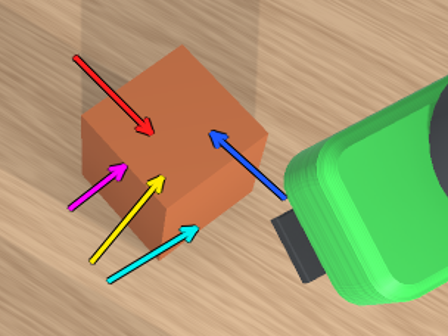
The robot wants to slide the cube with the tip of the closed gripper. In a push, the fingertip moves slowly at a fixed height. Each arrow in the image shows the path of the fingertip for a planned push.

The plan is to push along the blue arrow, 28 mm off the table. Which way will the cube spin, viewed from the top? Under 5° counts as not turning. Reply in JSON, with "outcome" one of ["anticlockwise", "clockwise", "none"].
{"outcome": "anticlockwise"}
